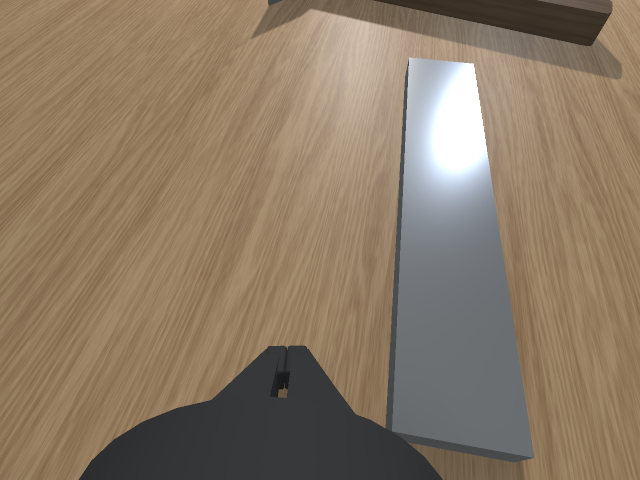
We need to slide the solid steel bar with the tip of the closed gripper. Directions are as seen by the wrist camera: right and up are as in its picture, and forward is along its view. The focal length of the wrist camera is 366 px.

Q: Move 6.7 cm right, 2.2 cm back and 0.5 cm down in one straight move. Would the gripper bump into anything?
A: Yes.

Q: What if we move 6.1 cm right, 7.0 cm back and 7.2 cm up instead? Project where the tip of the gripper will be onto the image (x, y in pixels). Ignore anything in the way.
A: [583, 78]

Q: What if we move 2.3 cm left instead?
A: [225, 353]

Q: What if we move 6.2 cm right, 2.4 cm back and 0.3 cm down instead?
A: [482, 389]

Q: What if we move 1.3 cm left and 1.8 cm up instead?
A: [252, 304]
